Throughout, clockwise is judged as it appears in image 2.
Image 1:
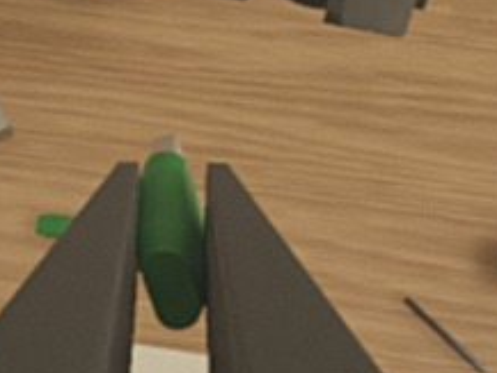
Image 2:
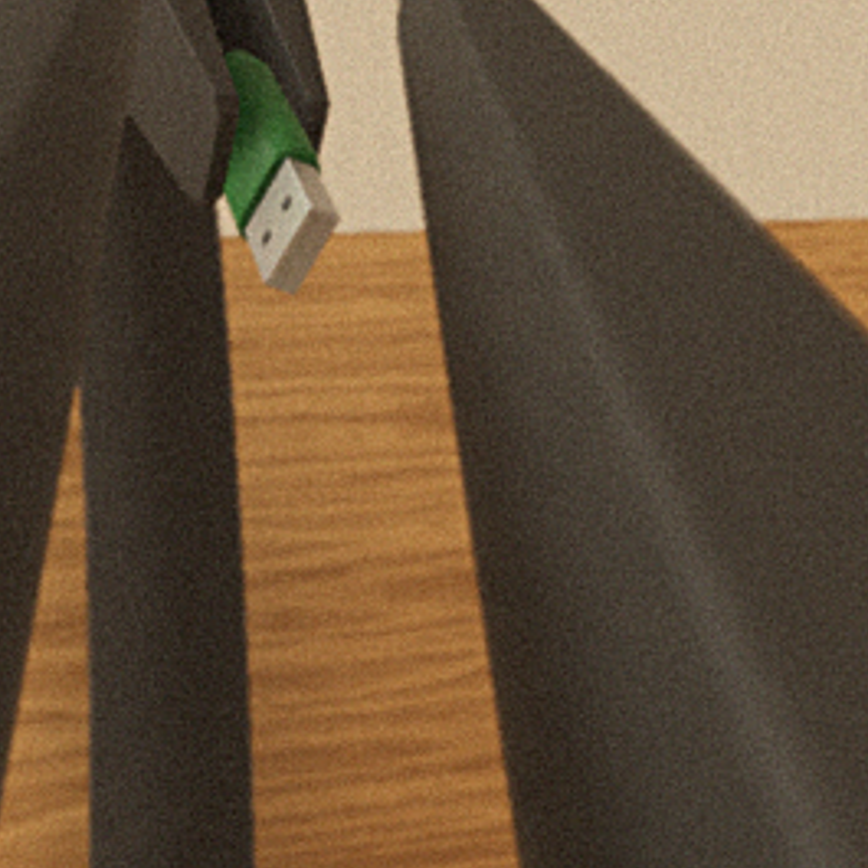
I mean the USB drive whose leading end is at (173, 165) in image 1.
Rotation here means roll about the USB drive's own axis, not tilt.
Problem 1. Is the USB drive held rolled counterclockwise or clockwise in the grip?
clockwise
